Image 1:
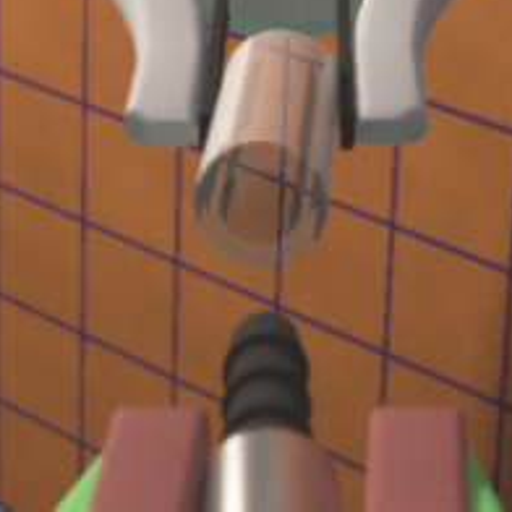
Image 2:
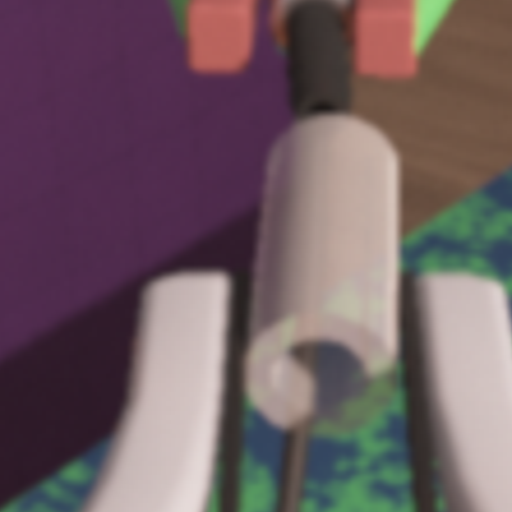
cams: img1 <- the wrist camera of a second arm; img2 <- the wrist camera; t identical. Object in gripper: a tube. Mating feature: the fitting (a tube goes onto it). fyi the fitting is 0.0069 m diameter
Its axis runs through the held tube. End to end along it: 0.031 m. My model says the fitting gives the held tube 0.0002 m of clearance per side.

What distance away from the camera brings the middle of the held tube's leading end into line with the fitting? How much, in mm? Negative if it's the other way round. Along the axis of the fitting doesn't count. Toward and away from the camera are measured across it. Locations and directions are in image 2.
+3.8
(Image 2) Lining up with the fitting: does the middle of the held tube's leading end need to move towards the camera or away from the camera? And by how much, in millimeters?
3.8 mm away
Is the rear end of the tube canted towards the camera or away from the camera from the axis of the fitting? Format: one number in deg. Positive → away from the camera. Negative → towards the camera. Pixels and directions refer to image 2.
+1
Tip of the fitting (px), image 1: [265, 341]
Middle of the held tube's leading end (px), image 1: [260, 205]
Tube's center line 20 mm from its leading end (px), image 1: [275, 123]
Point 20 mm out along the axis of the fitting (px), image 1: [263, 234]
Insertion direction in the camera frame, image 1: [0.09, 0.22, -0.97]
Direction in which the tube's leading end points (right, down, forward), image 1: [0.01, 0.21, -0.98]
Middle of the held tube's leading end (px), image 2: [332, 169]
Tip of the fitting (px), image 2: [322, 117]
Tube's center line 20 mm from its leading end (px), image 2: [325, 293]
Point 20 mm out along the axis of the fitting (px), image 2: [331, 220]
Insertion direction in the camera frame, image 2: [-0.03, -0.52, 0.85]
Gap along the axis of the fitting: 17.5 mm
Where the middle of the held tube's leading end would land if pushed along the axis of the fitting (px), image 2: [324, 83]
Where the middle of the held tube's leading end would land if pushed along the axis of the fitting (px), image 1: [262, 297]
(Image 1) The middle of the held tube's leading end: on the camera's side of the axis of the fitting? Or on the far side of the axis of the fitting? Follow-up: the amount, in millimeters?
3.9 mm to the camera's side
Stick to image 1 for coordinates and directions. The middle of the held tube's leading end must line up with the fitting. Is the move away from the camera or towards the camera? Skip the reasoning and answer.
Away
